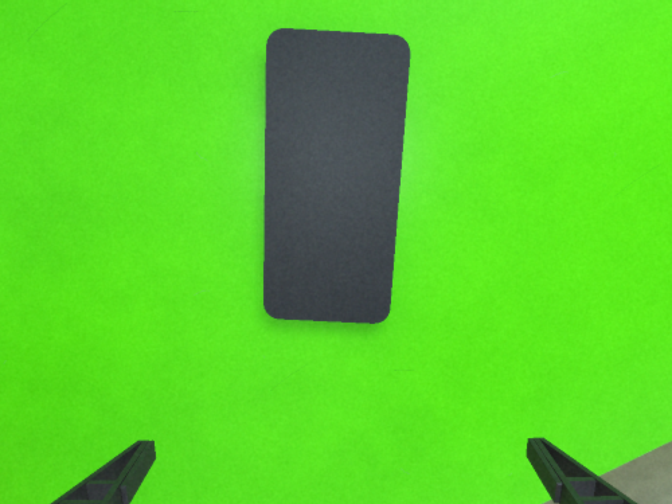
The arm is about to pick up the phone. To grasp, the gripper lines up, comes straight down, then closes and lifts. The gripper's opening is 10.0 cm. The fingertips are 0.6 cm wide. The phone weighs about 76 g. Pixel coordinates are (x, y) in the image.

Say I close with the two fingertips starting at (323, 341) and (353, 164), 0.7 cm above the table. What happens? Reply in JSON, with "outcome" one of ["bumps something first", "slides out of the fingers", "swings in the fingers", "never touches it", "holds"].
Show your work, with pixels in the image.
Way in: a finger hits the phone at (358, 164).
Answer: {"outcome": "bumps something first"}
